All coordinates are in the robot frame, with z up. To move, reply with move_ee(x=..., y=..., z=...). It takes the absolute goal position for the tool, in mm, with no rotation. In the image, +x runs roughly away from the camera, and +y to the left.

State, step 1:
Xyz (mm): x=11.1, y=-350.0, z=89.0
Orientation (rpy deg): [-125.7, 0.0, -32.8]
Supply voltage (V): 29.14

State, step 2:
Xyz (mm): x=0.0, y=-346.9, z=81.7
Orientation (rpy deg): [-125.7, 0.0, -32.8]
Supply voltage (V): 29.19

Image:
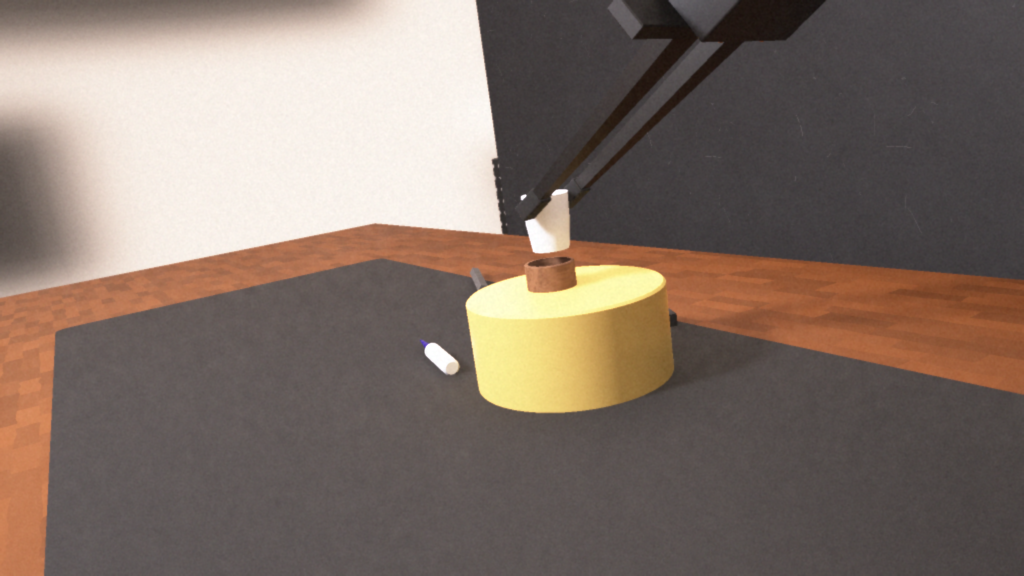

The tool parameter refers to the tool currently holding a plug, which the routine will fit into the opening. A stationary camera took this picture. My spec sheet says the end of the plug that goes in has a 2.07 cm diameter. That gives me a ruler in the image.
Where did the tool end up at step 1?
x=11.1, y=-350.0, z=89.0

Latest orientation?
[-125.7, 0.0, -32.8]
